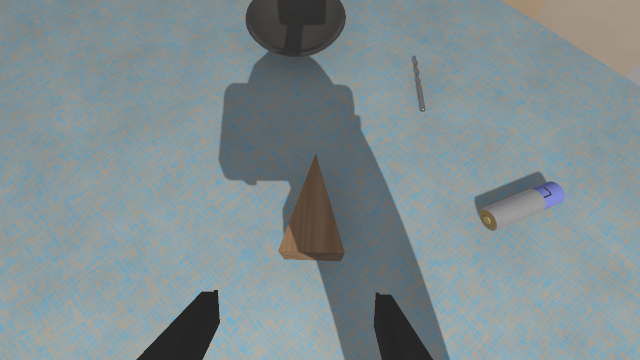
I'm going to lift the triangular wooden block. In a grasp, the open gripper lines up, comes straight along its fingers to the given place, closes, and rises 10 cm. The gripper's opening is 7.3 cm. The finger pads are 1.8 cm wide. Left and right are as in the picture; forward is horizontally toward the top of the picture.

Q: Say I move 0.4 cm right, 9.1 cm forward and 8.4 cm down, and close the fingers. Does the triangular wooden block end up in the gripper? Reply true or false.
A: true

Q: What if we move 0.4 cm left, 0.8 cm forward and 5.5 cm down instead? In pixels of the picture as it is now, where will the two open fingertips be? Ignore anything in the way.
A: (240, 292) and (353, 294)

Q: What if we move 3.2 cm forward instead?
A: (226, 239) and (370, 241)
